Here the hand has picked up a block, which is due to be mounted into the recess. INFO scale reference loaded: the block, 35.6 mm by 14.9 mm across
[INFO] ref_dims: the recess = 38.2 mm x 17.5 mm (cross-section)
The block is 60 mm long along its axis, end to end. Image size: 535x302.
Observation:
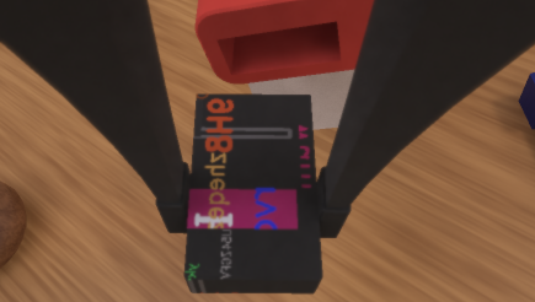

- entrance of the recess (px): (280, 50)
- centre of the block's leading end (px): (253, 107)
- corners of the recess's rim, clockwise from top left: (216, 39), (337, 21), (341, 60), (231, 75)
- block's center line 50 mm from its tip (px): (253, 253)
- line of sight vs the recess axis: 47 degrees
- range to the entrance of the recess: 16.2 cm
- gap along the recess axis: 17.8 mm
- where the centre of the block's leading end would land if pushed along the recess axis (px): (255, 64)
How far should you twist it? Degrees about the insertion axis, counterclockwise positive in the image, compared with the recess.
+14
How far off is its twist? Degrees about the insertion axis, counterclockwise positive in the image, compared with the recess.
-14
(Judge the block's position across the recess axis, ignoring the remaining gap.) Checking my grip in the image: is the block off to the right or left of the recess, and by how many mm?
Left, 8.2 mm
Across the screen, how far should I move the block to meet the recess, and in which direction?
8.2 mm to the right
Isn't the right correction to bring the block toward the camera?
Yes
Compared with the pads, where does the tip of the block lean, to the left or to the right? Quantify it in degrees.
left, 2 degrees
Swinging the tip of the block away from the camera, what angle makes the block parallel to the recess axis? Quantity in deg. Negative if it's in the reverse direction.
0
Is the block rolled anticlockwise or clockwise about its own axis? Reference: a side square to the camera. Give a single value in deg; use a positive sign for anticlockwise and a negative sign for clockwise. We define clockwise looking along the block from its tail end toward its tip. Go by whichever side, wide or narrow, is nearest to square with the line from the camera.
-1
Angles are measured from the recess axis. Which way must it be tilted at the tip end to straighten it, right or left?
right
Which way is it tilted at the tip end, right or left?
left
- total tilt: 2 degrees
